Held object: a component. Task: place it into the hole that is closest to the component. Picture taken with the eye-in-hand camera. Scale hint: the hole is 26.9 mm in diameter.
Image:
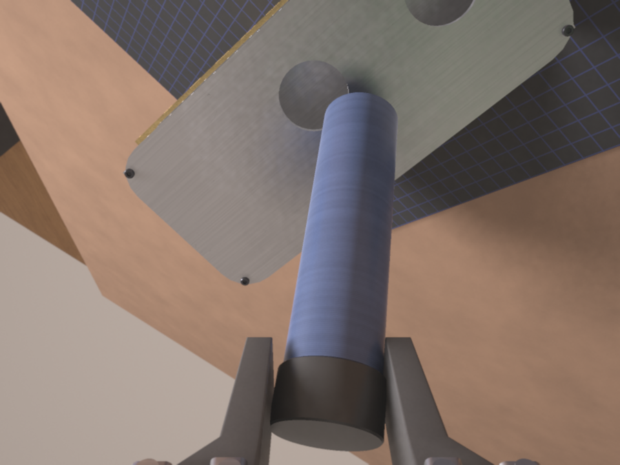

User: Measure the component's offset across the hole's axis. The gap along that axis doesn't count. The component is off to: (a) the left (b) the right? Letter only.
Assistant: b
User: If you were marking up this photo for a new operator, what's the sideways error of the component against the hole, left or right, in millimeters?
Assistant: Right, 17.3 mm
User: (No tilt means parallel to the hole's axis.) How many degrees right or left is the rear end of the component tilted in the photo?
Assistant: 7.6° left.
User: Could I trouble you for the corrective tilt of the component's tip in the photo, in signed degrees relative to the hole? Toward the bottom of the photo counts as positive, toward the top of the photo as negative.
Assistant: +29.5°
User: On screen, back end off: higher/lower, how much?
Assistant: Lower, 29.5°
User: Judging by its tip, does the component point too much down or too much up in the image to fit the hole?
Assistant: up
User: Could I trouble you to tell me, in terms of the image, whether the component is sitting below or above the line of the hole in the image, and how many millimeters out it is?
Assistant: Below, 4.7 mm
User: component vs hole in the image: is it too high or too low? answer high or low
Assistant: low
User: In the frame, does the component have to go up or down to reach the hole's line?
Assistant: It has to go up in the frame.
